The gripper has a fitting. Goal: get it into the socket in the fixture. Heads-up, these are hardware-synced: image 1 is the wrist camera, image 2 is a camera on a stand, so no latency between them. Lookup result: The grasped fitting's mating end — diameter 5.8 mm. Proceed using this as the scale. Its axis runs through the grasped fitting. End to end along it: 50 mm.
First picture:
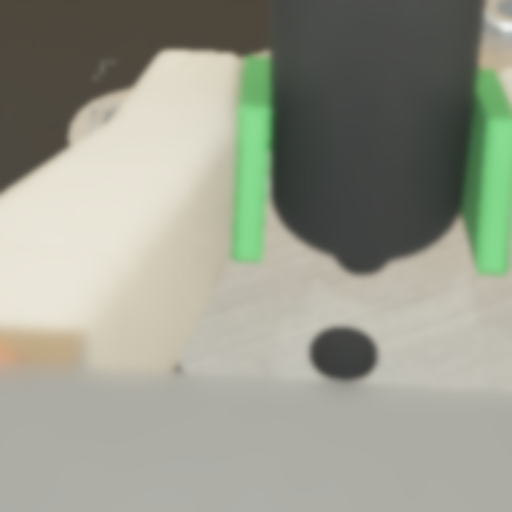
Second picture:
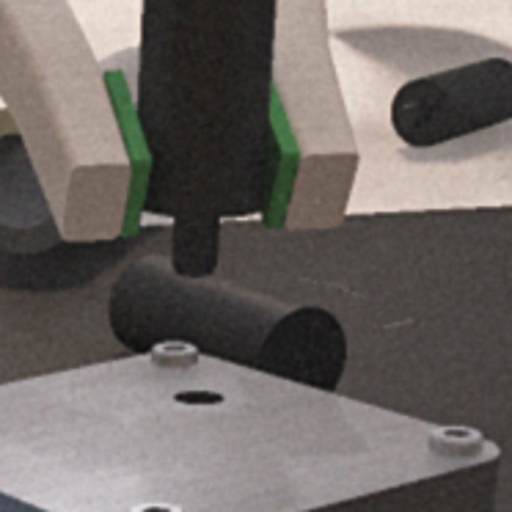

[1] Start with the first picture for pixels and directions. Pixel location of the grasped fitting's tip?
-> [362, 256]
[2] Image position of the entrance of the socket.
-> [343, 353]
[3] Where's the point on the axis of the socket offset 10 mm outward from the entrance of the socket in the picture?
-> [350, 284]
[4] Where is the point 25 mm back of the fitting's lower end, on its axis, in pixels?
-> [375, 42]
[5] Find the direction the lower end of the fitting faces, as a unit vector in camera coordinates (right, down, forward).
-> [0.01, 0.73, 0.69]
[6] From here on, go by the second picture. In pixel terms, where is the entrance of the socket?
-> [198, 397]
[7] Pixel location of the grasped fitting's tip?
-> [193, 273]
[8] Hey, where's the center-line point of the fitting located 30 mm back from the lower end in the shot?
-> [207, 30]
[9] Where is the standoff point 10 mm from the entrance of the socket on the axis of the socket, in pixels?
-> [200, 321]
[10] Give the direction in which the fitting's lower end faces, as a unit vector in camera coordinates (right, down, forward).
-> [-0.01, 0.94, 0.35]
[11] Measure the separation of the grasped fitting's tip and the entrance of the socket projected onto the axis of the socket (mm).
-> 15.9 mm
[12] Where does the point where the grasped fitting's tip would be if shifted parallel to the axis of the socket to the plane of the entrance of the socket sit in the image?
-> [190, 394]
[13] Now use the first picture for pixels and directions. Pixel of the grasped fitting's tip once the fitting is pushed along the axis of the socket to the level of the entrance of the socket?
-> [350, 368]
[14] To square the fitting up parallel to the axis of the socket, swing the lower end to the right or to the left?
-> left
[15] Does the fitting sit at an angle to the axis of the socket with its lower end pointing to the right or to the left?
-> right
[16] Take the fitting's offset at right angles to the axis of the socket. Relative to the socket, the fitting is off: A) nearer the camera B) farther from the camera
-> A
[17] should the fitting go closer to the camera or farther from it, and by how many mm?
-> farther from the camera, 1.6 mm
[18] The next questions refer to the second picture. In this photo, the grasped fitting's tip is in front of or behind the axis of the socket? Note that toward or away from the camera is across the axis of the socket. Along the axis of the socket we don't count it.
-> behind
